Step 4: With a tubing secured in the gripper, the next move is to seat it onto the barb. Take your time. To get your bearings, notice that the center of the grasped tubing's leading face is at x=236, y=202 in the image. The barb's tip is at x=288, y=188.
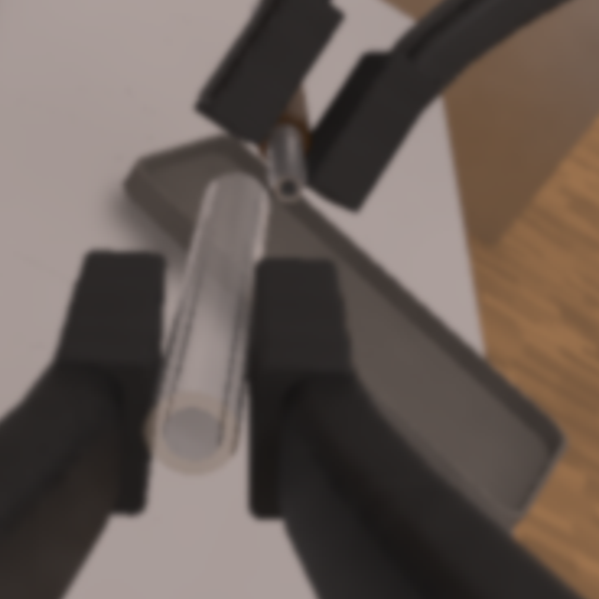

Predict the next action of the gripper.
Swing the tubing's tail end 4° to the right, pivoting on its leading end. Move the tubing 7.0 mm to the right and 1.4 mm toward the viewer. Then push it straight on.
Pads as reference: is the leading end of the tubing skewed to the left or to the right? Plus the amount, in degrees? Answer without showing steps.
4° right
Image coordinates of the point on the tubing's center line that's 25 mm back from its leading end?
x=220, y=287
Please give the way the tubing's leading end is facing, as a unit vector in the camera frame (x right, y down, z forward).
[0.03, -0.24, 0.97]
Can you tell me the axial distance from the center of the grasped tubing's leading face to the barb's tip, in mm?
0.4
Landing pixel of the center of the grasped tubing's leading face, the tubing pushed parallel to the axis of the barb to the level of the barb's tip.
x=236, y=201
